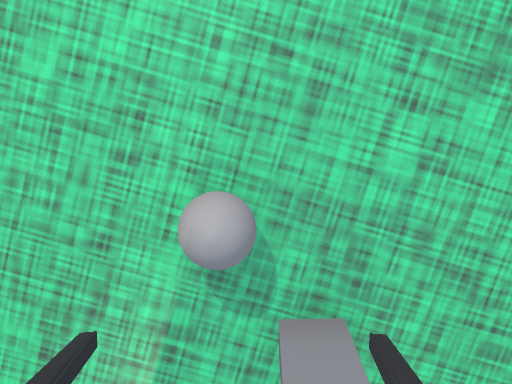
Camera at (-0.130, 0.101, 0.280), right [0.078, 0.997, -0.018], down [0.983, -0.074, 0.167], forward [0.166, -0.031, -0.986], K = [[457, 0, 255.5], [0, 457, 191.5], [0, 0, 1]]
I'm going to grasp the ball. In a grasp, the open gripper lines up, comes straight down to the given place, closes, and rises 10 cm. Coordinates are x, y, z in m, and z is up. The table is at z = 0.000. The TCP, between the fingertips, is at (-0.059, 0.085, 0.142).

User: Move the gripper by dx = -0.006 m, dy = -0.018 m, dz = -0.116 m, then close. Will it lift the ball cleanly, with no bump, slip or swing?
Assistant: Yes.
